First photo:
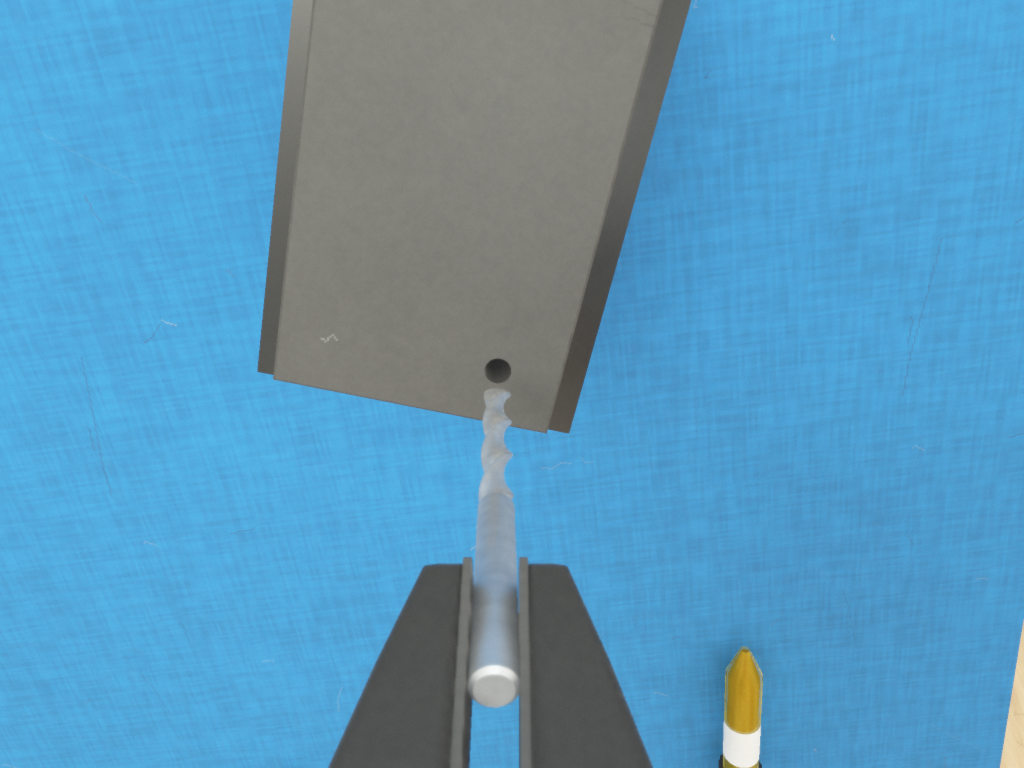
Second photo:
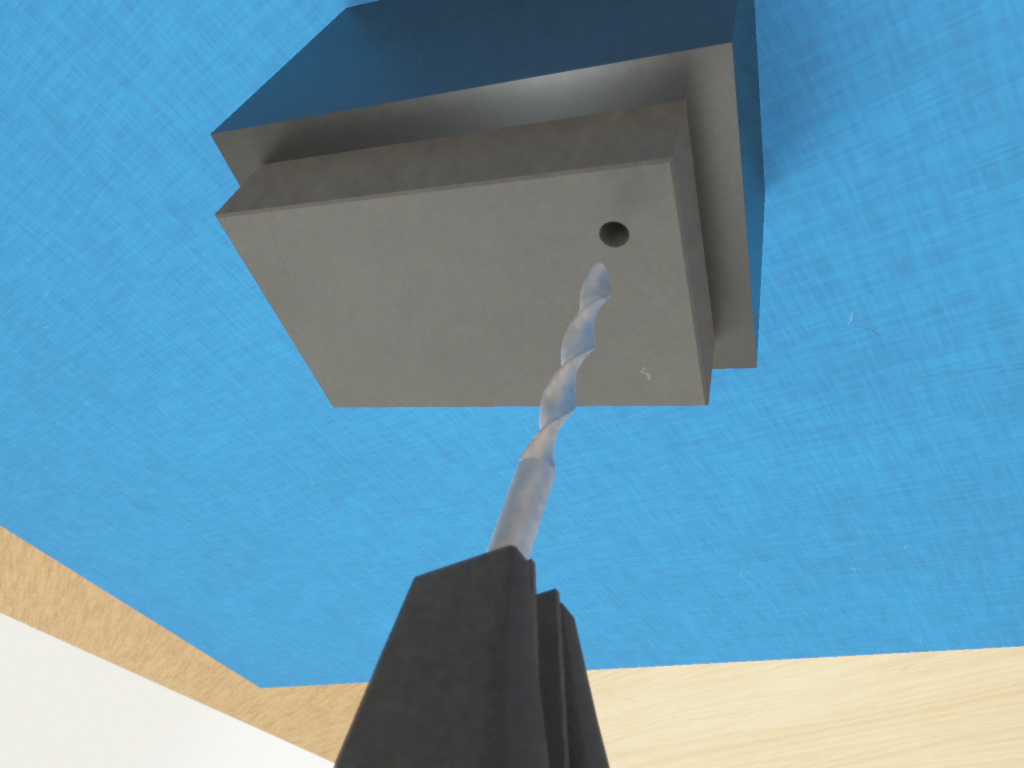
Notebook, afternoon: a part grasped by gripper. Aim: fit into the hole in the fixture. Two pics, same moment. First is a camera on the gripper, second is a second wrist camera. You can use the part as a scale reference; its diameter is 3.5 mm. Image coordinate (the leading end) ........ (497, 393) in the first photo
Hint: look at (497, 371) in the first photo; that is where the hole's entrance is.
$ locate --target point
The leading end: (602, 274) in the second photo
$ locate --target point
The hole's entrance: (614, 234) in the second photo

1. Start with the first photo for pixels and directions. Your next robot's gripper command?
It's lined up and straight, so guide it straight in.
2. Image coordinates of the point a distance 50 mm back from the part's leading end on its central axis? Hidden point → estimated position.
(494, 669)
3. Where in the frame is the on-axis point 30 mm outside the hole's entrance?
(494, 480)
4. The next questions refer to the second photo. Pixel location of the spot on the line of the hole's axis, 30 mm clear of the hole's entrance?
(564, 414)
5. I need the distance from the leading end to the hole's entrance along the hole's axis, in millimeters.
8.0 mm
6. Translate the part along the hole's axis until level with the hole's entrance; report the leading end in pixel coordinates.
(613, 234)
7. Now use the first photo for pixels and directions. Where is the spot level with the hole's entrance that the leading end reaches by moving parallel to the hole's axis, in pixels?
(498, 370)
